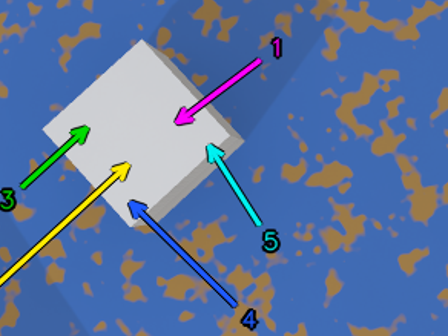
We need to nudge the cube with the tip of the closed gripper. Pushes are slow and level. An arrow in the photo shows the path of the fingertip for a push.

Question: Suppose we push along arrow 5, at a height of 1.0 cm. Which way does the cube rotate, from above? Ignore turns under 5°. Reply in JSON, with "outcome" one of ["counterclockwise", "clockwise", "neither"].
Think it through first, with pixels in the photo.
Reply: The push goes from (258, 223) to (210, 147).
In the photo, it goes mostly up.
The center of mass is at (150, 135). Projected to the push's height, it's at (154, 136).
The push's line passes right of the center of mass.
Pushing up, right of the center of mass, turns it counterclockwise.
Answer: {"outcome": "counterclockwise"}
